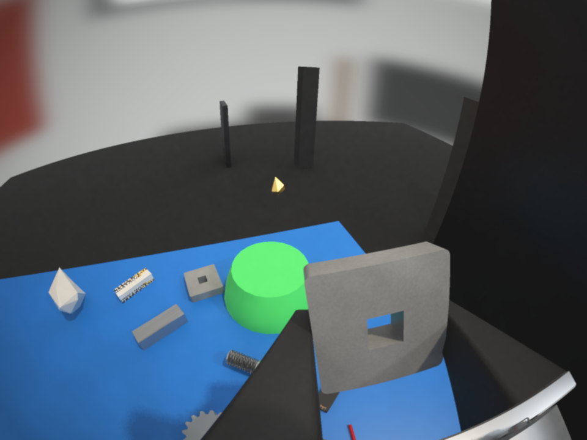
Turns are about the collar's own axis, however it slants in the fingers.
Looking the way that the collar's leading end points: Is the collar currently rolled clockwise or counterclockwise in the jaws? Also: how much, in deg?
Counterclockwise, 8 degrees
